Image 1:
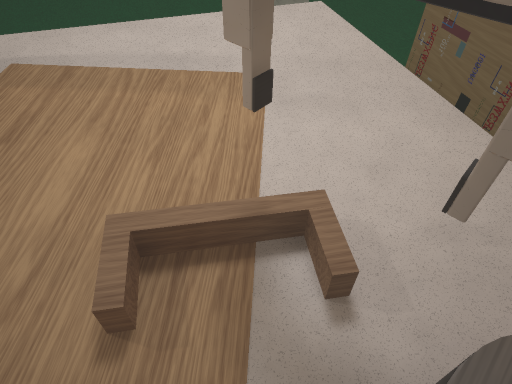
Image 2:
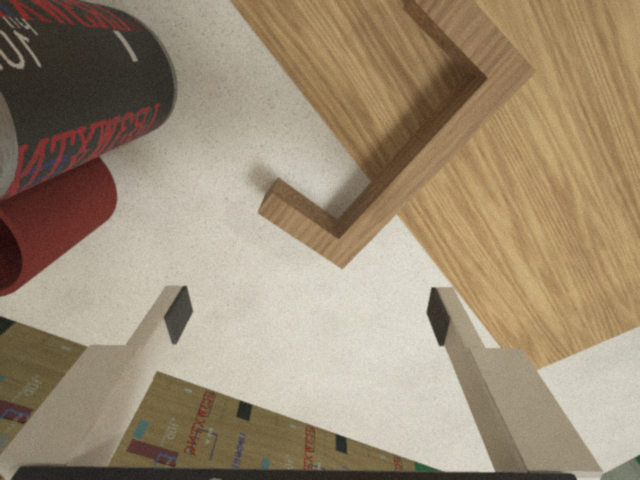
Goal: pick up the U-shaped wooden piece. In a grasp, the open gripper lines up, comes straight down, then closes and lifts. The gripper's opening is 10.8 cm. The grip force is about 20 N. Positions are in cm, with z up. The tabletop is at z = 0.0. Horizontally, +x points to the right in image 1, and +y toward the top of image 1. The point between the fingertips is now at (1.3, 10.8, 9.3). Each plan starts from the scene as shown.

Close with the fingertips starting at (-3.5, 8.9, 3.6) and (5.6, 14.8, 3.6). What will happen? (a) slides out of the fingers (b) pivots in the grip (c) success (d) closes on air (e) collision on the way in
d

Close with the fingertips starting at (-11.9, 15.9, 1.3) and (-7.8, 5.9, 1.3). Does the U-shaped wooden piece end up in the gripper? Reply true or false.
true

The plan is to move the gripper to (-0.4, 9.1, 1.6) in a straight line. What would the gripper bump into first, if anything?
The U-shaped wooden piece

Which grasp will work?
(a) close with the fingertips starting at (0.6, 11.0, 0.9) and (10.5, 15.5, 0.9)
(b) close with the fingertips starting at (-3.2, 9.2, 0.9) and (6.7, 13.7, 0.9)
(b)

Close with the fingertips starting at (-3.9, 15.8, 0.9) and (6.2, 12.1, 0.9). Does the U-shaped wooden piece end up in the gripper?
No

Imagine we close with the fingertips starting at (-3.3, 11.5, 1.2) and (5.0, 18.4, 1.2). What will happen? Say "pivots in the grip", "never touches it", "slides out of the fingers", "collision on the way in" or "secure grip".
collision on the way in

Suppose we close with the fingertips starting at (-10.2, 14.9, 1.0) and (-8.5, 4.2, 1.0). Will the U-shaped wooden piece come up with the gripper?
Yes

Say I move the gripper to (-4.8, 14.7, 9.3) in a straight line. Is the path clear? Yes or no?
Yes

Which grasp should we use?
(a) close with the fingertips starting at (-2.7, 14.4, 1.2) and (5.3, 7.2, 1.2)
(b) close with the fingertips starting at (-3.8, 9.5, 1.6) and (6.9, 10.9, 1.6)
(b)

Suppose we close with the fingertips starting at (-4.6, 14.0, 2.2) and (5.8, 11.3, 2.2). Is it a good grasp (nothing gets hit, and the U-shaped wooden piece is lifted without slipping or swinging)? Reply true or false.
false

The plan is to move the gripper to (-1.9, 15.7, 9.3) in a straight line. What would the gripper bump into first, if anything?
Nothing
